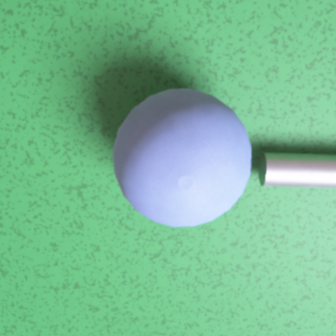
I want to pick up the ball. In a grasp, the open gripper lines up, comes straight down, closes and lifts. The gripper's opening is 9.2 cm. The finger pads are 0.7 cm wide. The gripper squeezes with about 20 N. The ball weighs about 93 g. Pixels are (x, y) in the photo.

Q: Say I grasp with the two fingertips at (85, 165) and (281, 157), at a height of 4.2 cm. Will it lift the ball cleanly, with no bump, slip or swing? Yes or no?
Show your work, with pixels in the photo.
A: Way in: clear.
The fingers overlap it by 2.5 cm from their tips.
Width at the pads: 6.3 cm
Once gripped, the pads press on it about 10° from head-on.
Weight: about 93 g
Center of mass: (181, 157), 0.1 cm horizontally from the middle of where it's gripped
The pads can hold that.
Answer: Yes
